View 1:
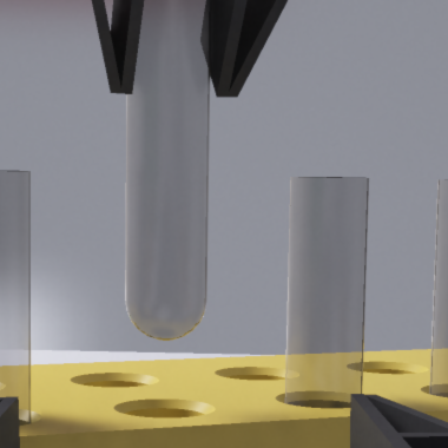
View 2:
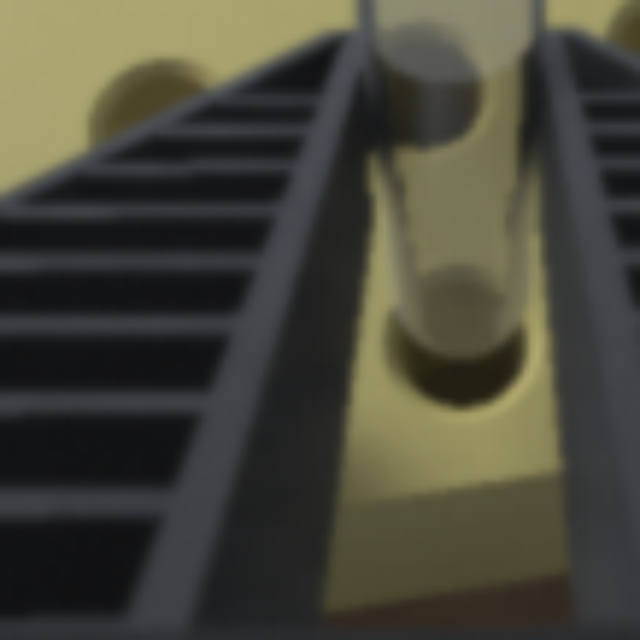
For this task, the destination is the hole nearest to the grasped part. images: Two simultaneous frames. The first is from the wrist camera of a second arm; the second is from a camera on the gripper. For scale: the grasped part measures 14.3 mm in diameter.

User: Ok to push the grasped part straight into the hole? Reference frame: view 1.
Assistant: Yes. It's lined up and straight, so push it straight in.
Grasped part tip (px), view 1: (165, 339)
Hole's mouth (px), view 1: (164, 407)
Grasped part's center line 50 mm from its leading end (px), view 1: (168, 48)
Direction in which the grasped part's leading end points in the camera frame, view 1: [-0.01, 0.99, 0.11]
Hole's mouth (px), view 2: (462, 340)
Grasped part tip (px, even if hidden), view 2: (461, 306)
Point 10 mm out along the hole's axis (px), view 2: (461, 313)
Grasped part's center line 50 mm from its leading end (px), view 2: (455, 123)
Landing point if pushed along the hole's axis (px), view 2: (463, 340)
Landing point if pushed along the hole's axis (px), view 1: (164, 407)
